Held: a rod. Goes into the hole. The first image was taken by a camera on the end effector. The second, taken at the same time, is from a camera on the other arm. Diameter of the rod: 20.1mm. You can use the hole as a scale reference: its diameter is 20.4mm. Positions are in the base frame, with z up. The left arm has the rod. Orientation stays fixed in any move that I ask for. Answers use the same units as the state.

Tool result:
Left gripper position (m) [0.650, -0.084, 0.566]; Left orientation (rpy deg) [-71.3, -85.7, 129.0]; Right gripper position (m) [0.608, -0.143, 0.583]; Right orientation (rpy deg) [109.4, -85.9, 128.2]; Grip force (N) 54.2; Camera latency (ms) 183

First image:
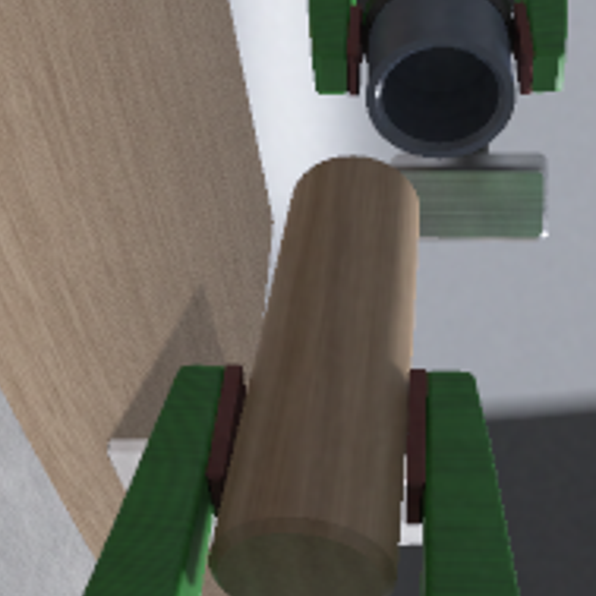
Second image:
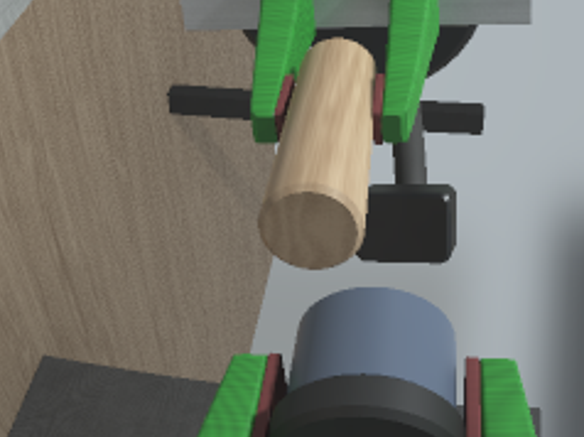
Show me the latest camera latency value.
183 ms
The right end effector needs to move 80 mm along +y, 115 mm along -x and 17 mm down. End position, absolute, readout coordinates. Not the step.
[0.493, -0.063, 0.566]
